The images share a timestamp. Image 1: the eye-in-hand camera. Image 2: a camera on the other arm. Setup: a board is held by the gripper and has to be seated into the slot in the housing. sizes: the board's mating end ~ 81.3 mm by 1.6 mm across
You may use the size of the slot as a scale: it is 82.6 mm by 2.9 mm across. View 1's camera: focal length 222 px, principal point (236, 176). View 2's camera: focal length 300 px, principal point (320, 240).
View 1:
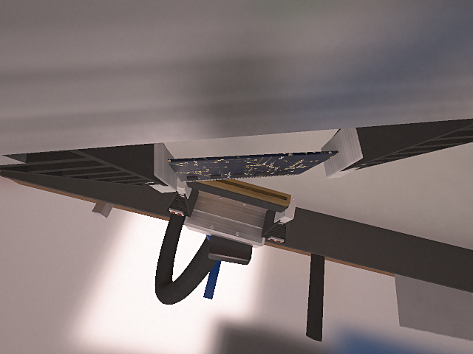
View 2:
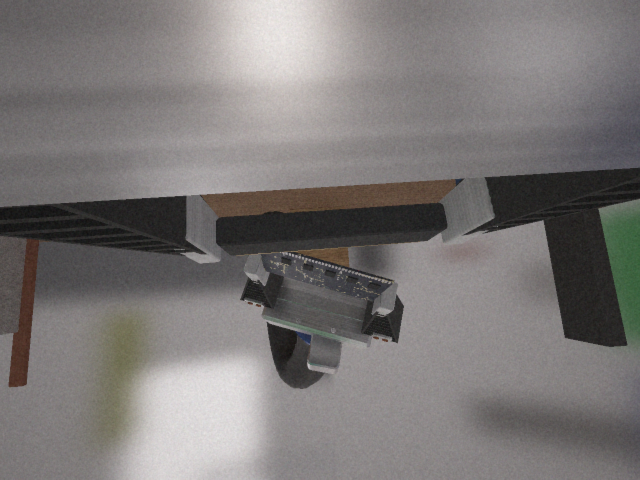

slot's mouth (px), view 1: (239, 185)
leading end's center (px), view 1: (242, 177)
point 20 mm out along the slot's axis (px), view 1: (241, 177)
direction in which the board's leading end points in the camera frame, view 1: [-0.12, 0.20, 0.97]
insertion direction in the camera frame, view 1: [-0.10, 0.35, 0.93]
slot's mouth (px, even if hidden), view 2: (329, 239)
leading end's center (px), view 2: (325, 262)
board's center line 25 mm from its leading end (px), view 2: (321, 274)
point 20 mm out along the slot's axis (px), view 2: (326, 249)
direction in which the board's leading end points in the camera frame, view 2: [0.09, -0.40, -0.91]
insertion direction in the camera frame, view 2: [0.04, -0.25, -0.97]
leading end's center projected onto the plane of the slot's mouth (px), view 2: (330, 249)
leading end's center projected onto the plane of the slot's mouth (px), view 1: (237, 190)

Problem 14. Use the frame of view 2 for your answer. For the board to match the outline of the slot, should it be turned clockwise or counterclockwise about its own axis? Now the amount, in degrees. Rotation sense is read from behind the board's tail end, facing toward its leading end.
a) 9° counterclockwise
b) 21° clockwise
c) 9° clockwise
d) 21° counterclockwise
b

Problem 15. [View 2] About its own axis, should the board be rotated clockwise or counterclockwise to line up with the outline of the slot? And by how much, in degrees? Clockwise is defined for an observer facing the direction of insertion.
clockwise, 21°

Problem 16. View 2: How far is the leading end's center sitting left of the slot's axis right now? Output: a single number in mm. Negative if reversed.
-1

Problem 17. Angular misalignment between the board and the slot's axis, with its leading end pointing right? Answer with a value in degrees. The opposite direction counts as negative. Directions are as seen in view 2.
3

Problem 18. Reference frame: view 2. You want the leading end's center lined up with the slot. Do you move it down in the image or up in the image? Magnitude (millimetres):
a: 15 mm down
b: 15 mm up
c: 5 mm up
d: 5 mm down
c

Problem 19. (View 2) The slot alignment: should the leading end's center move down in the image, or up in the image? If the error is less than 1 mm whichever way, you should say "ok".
up

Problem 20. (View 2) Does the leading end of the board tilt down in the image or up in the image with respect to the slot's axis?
up
